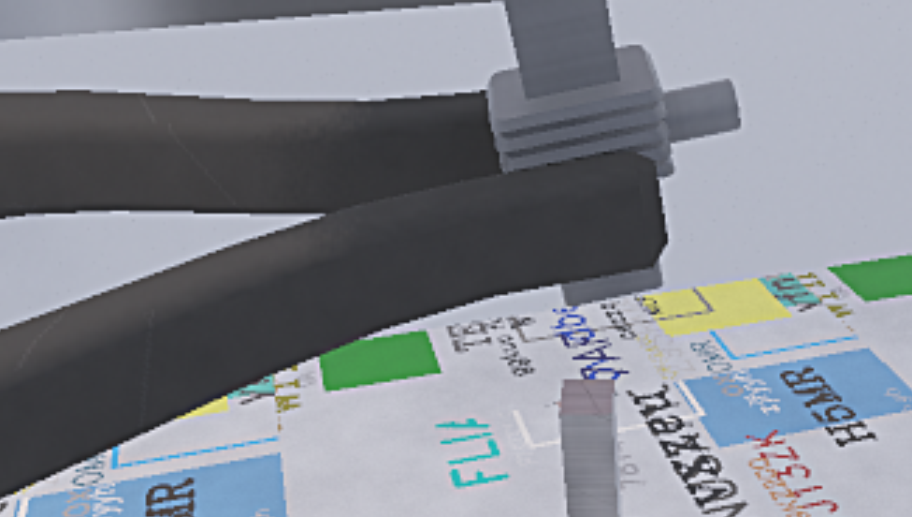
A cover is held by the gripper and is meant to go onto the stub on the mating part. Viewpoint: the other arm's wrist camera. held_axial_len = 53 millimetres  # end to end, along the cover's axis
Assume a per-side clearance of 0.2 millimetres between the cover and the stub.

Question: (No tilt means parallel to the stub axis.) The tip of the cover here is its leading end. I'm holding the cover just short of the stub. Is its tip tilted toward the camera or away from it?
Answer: Away from the camera.

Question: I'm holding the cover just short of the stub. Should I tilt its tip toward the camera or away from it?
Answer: Toward the camera.

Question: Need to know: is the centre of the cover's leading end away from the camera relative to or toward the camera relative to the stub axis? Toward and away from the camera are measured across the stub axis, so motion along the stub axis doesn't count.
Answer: away

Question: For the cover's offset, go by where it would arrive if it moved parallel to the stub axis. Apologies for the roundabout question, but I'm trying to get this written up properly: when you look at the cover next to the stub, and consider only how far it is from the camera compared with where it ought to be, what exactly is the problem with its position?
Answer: It's too far from the camera

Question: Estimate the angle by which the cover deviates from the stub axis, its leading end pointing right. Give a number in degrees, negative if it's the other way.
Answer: 7

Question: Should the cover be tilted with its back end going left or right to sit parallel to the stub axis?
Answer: right

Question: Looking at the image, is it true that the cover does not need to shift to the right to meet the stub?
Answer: Yes

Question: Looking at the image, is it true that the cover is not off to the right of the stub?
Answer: No

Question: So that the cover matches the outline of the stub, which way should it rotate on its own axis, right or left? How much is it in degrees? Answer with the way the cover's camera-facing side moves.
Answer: left, 10°

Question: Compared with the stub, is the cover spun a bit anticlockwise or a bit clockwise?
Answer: anticlockwise

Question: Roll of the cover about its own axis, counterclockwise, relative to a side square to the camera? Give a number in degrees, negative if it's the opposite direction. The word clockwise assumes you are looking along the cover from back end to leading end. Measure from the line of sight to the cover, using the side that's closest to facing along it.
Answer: 1

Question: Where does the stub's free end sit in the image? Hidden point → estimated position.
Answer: [587, 396]

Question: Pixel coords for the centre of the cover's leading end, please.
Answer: [608, 269]

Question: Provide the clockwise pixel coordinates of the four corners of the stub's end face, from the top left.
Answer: [562, 379], [614, 378], [612, 413], [558, 414]

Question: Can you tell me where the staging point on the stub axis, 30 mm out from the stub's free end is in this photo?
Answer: [571, 173]

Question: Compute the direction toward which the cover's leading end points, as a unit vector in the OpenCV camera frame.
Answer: [0.13, 0.79, 0.60]

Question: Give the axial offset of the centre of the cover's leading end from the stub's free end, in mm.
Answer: 16 mm

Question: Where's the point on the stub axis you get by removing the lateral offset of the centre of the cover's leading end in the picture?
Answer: [579, 283]

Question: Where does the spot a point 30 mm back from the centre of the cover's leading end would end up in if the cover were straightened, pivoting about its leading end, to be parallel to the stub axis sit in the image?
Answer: [595, 17]

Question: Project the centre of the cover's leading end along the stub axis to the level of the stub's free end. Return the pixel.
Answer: [614, 381]

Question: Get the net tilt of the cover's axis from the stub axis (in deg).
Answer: 8°
